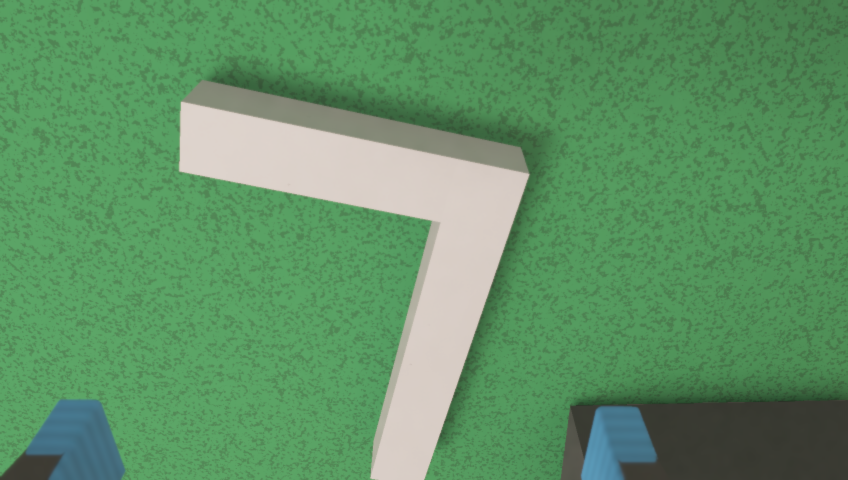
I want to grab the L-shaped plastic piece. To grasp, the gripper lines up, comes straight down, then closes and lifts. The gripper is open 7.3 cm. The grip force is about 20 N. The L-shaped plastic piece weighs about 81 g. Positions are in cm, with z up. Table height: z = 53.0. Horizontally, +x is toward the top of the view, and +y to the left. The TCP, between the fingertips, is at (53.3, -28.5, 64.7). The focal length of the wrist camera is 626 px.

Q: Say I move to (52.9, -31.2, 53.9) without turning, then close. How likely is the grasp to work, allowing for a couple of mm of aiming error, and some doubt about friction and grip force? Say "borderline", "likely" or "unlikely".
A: unlikely
